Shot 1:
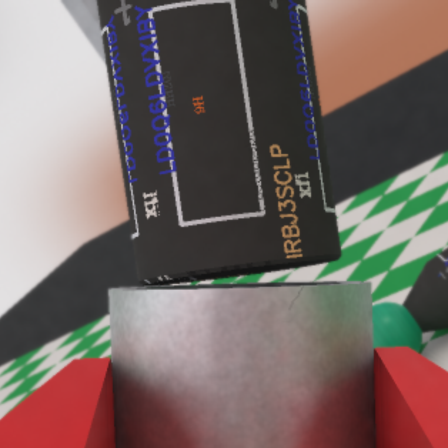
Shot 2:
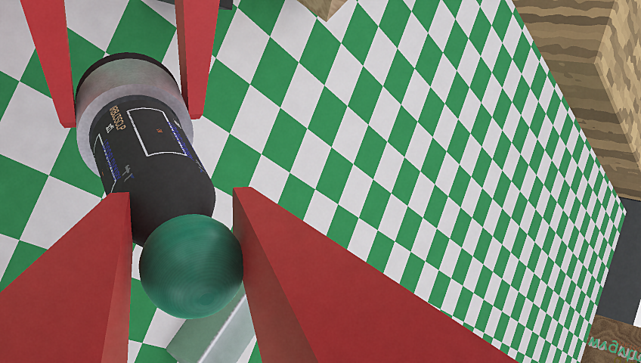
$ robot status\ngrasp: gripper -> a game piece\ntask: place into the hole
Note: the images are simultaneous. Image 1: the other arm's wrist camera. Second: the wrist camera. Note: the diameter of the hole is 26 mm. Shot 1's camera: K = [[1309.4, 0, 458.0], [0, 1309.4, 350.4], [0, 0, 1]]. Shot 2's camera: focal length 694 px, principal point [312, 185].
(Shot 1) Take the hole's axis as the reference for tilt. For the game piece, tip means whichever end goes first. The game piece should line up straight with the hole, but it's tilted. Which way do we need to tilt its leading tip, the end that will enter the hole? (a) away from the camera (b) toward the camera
a
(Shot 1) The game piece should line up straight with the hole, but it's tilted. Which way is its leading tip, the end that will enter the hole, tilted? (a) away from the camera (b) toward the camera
b
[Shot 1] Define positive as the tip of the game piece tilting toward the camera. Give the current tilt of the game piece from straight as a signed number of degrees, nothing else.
3
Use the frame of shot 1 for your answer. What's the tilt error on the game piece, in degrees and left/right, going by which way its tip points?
6° right
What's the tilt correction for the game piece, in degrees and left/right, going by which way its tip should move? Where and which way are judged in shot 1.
6° left
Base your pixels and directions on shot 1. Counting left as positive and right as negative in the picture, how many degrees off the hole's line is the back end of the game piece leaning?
6°
